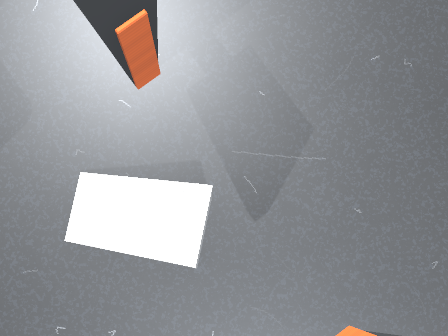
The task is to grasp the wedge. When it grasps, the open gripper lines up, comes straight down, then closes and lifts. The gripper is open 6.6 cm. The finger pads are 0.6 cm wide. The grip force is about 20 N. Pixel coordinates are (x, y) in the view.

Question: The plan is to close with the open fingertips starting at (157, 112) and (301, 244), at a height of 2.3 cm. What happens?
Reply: The fingers miss it, and close on air.
